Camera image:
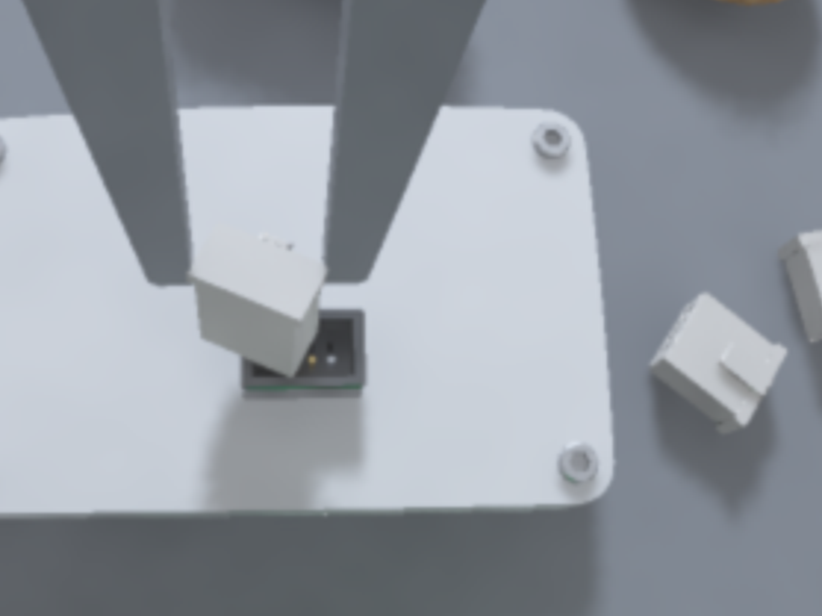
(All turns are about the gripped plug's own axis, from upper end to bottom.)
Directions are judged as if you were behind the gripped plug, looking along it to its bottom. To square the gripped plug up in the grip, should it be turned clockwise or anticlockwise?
anticlockwise
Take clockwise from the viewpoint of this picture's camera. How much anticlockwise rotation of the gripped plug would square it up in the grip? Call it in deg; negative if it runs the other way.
26
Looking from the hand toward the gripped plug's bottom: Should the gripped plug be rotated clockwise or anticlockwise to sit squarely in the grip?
anticlockwise
